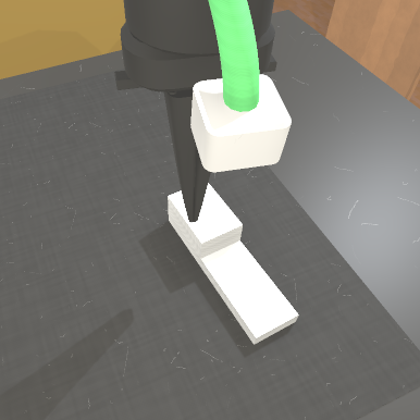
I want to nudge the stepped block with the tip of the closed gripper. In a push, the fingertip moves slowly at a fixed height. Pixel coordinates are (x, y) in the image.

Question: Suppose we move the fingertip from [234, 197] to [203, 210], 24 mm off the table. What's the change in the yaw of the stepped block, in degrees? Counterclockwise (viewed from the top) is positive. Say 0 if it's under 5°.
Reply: 15
